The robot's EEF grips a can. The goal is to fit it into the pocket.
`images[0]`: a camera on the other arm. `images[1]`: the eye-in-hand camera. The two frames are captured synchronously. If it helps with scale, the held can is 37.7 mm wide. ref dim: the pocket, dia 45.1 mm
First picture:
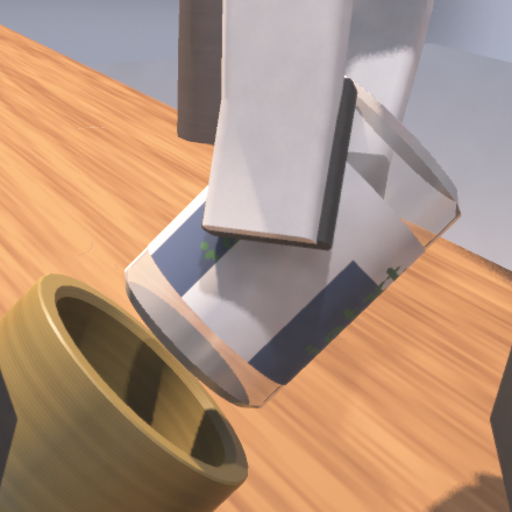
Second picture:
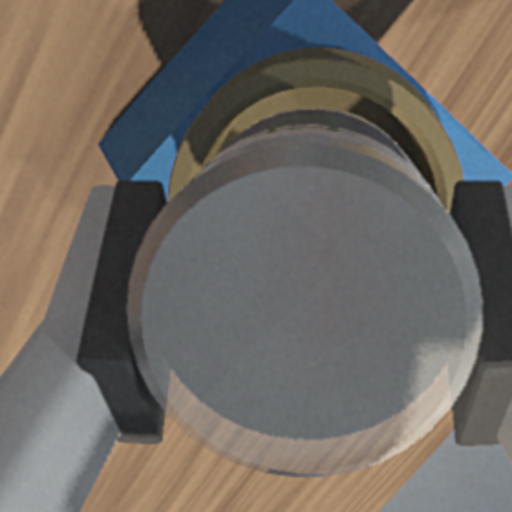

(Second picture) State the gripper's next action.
It's lined up and straight, so slide it straight in.
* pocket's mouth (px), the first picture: [149, 373]
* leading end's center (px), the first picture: [188, 343]
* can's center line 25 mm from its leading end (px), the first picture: [280, 253]
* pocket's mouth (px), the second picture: [316, 210]
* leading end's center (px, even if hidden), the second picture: [313, 216]
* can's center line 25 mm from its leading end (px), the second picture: [309, 253]
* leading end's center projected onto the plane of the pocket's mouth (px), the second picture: [313, 205]
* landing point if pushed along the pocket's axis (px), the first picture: [153, 377]
